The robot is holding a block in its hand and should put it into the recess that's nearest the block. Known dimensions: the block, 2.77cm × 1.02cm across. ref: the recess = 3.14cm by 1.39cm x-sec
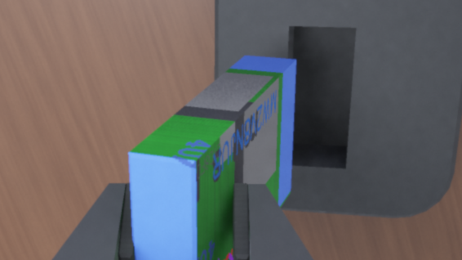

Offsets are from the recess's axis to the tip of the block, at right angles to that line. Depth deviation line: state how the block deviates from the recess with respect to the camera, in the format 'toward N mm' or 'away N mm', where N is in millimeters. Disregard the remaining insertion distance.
away 2 mm

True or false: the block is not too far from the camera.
False

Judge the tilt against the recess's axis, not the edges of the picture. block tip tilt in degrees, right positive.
9

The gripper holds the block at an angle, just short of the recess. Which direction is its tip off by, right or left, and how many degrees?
Right, 9 degrees

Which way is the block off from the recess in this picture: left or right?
left

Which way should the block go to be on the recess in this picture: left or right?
right

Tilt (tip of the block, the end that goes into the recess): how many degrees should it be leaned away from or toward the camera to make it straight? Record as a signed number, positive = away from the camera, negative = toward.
3°

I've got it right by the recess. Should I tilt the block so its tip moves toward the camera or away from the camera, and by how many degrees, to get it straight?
Tip away from the camera, 3°

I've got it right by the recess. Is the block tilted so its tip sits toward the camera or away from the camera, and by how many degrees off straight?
Tip toward the camera, 3°
